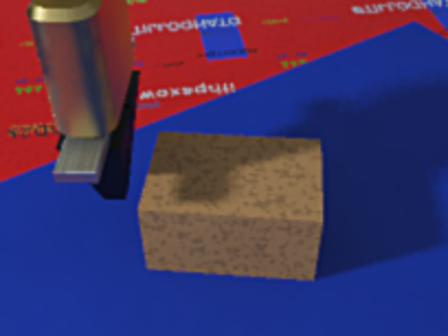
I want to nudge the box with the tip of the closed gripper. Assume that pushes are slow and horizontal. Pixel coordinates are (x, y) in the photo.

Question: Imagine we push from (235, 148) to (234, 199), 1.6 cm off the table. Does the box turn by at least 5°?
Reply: No
